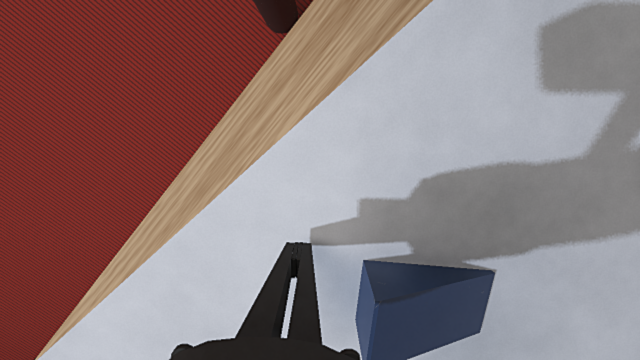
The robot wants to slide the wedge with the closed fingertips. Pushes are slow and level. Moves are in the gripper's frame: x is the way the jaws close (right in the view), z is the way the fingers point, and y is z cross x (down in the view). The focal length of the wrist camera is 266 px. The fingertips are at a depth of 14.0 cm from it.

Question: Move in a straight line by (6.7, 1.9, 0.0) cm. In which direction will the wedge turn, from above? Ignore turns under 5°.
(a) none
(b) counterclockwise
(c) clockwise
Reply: c

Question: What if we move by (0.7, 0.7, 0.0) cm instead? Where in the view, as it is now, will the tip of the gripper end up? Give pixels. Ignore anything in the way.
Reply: (311, 263)

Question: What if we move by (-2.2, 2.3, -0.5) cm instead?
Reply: (255, 294)

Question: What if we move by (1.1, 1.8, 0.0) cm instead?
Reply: (319, 281)

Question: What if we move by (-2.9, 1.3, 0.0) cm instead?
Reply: (243, 272)
